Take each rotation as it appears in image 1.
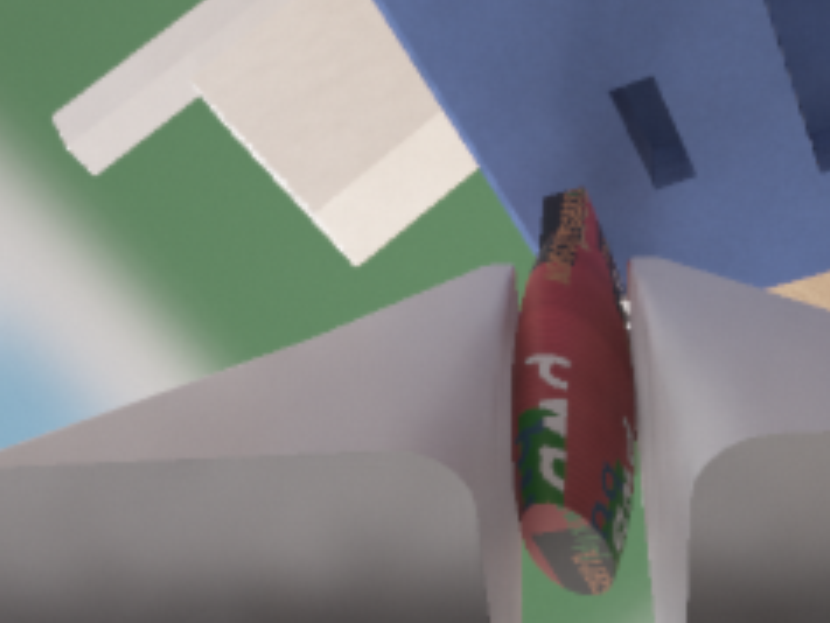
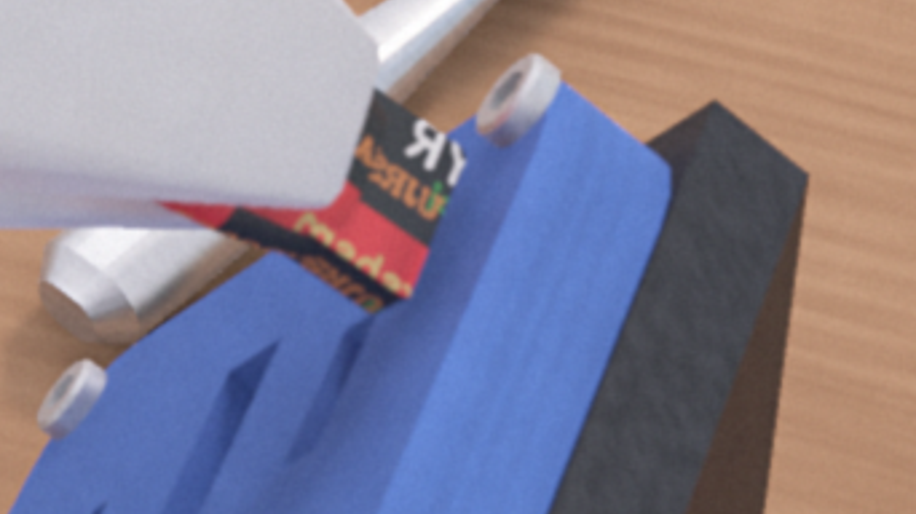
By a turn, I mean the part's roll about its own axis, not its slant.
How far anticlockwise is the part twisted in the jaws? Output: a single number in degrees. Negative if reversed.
17
